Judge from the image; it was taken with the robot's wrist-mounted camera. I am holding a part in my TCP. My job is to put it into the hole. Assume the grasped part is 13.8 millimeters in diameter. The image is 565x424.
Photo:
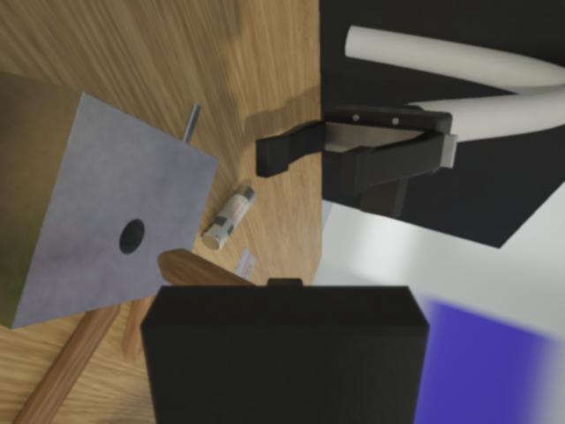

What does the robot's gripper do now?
Tilt the part's rear end 6° toward the top of the picture and 21° further from the camera, pivoting on its leading end. Shift the part 3.8 mm toward the top of the picture and 1.8 mm further from the camera. Then guide it straight in.

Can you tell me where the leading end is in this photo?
(164, 258)

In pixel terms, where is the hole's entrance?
(132, 236)

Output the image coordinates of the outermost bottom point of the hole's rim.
(124, 254)

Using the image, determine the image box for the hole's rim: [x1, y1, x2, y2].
[119, 218, 144, 254]

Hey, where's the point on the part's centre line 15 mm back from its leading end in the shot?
(188, 271)

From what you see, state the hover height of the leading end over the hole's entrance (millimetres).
18.0

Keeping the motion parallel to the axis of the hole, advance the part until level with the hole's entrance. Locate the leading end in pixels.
(126, 244)

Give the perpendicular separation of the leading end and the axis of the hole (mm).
4.2
